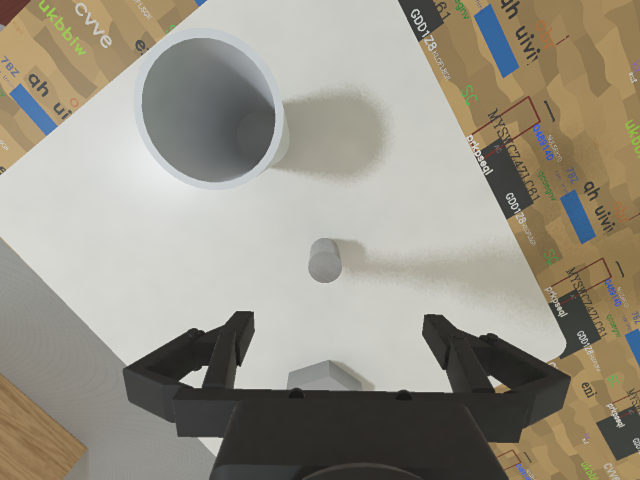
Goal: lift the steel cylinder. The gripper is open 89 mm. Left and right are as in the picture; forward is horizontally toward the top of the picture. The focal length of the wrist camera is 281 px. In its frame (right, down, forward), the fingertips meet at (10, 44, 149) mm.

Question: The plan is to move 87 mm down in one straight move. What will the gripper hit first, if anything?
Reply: Nothing

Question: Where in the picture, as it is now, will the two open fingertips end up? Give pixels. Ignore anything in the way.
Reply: (278, 264) and (386, 266)

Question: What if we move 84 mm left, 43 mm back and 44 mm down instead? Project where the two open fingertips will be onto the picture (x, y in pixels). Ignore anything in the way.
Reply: (156, 341) and (279, 343)

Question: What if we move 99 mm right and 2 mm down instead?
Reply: (441, 320) and (608, 323)

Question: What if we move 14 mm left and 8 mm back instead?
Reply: (228, 334) and (394, 337)

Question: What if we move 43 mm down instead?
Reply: (269, 287) and (400, 289)
